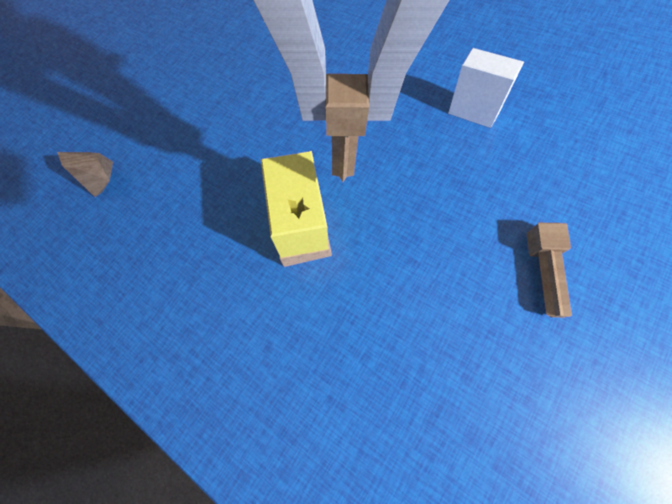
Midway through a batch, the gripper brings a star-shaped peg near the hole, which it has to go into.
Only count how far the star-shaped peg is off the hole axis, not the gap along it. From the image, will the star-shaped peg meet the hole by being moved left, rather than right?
Yes

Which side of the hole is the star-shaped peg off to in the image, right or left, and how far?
Right, 27.8 mm

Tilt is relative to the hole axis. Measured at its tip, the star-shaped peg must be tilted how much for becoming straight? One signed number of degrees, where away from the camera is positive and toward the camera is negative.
-3°

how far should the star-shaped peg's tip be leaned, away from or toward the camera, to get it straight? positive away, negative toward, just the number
-3°

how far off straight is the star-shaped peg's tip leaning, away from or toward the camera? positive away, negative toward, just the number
+3°

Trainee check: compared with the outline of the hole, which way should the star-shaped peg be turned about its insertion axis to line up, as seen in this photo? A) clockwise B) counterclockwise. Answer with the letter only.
B

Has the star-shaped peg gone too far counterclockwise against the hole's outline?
No

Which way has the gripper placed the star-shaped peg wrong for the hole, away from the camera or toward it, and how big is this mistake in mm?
Away from the camera, 11.2 mm.
